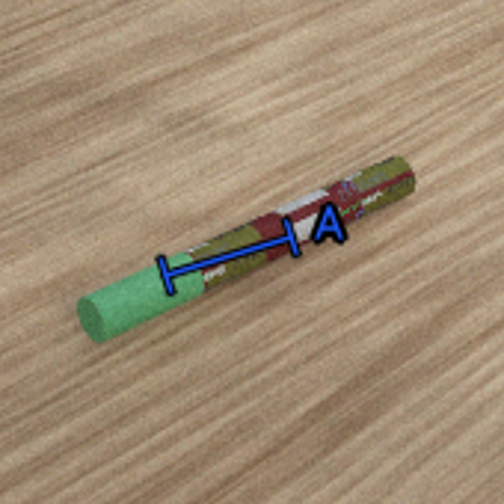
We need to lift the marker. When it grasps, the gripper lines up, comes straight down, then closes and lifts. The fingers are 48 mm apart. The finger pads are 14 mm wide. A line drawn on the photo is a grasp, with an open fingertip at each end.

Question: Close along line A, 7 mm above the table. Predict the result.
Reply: A finger hits the marker on the way in.
